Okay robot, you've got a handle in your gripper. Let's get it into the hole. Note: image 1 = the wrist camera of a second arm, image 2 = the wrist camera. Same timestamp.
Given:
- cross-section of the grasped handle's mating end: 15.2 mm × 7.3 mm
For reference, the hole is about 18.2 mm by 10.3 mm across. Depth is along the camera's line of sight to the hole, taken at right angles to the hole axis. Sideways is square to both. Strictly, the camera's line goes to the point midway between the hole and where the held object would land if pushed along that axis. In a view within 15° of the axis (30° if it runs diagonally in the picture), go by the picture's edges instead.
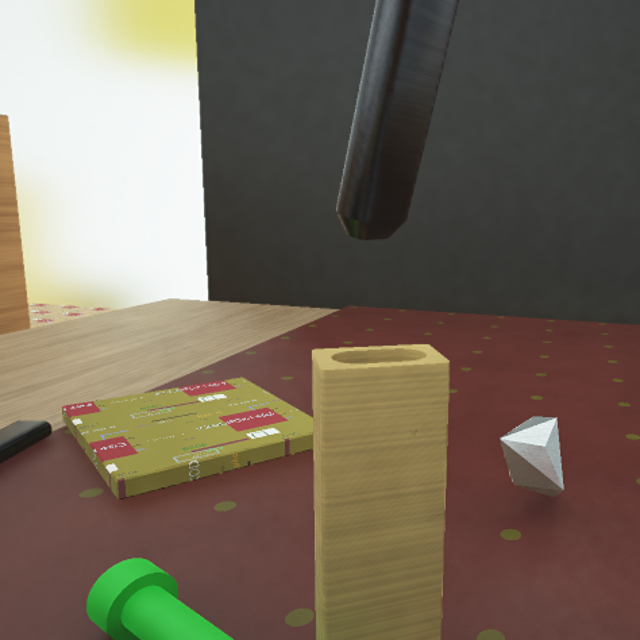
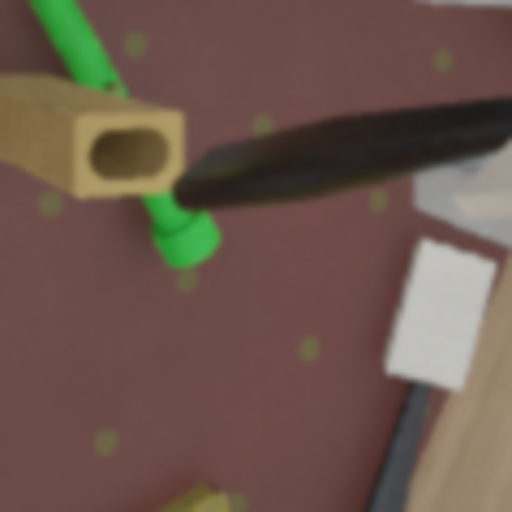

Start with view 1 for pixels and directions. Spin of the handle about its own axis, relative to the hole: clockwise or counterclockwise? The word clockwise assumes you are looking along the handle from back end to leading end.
Counterclockwise
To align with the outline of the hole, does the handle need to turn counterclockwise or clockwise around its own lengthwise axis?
Clockwise
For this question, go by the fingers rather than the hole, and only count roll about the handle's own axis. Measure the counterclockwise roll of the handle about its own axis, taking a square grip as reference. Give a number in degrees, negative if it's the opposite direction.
33
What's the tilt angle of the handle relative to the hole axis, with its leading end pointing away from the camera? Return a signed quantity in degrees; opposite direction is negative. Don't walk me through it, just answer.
13
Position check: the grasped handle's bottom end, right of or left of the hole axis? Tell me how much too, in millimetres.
2.3 mm left
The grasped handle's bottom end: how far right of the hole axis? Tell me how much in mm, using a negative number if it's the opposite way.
-2.3
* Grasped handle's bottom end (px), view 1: (368, 235)
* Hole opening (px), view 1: (380, 355)
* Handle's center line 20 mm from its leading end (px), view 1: (391, 127)
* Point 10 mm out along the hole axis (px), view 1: (380, 305)
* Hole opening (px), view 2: (130, 153)
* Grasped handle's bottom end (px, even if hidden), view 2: (198, 180)
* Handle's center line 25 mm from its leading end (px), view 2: (253, 170)
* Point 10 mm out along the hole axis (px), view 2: (153, 162)
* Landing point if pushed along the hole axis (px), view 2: (139, 158)
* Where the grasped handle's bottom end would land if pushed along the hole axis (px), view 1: (367, 355)
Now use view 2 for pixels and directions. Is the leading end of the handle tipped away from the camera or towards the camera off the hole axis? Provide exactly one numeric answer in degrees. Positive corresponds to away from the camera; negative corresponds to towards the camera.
14
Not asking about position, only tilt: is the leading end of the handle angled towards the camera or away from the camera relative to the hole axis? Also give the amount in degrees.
14 degrees away
